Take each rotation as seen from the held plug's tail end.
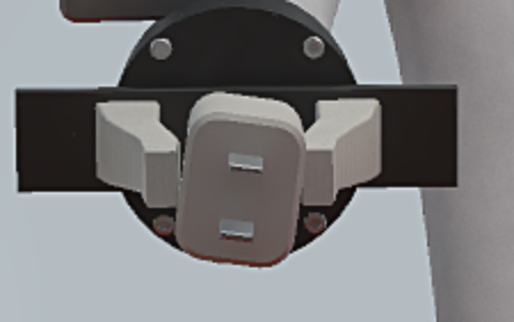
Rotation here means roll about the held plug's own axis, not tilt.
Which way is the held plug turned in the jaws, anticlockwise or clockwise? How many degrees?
anticlockwise, 9 degrees

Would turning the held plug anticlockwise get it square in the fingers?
no
